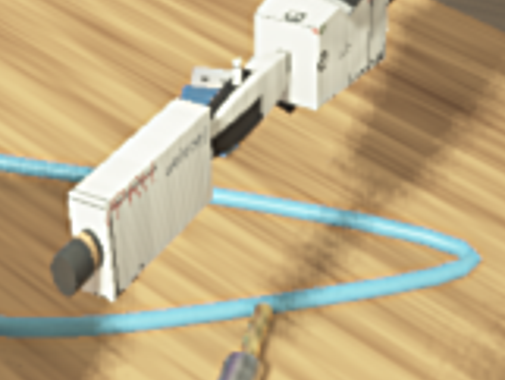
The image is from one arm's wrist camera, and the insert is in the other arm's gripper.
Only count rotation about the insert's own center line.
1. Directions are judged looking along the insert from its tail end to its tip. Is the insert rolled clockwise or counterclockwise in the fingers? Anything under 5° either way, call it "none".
Clockwise

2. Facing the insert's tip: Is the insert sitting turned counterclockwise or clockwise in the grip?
Counterclockwise

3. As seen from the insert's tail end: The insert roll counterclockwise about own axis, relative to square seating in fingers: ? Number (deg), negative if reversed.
-27

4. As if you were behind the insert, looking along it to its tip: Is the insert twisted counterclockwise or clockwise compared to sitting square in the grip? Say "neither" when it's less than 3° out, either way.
Clockwise
